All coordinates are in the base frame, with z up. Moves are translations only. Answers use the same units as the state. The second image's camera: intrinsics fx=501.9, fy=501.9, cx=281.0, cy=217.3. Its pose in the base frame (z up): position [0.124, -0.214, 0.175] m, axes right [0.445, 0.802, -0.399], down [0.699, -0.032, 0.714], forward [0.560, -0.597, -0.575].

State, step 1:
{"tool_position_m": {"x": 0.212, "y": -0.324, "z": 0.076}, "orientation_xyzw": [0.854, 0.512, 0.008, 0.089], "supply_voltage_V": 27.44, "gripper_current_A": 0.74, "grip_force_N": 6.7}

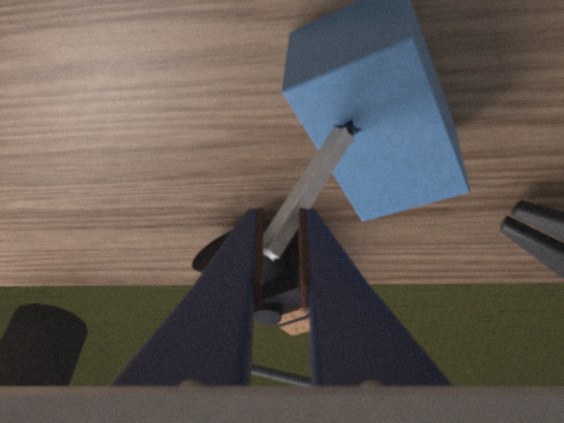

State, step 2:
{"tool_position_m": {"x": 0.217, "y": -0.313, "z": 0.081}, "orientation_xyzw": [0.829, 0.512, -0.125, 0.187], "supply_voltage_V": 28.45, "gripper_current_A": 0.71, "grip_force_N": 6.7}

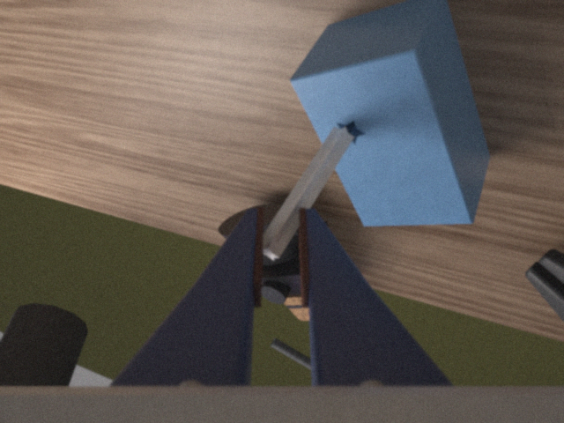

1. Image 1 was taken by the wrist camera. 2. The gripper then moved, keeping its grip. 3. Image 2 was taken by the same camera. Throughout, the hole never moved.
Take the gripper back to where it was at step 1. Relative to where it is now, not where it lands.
{"x": -0.005, "y": -0.011, "z": -0.005}
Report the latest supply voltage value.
28.45 V
